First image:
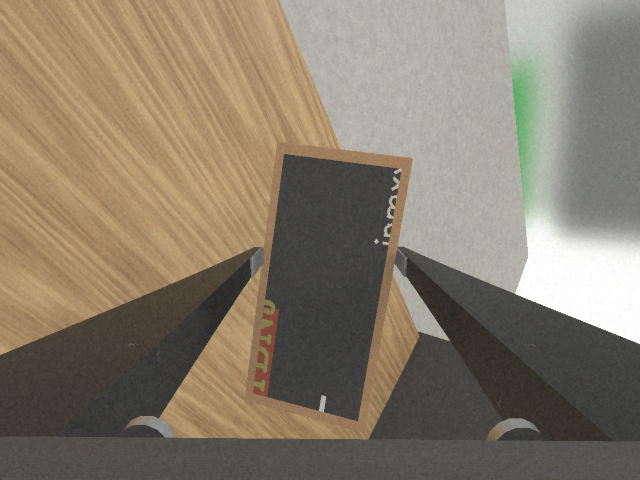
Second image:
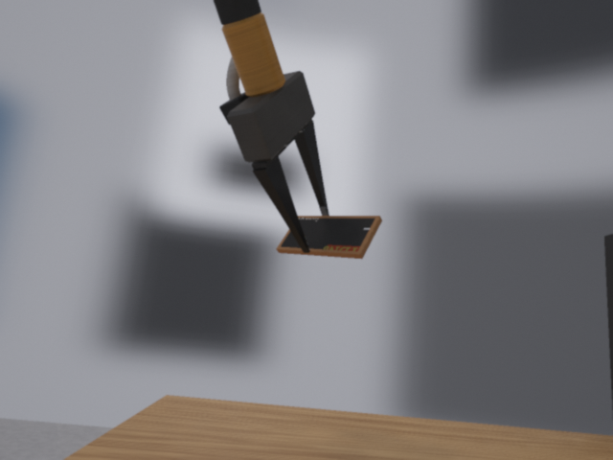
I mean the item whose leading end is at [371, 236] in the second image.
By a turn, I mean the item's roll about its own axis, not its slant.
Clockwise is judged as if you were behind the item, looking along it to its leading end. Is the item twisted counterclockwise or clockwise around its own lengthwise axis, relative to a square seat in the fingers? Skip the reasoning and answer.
Clockwise
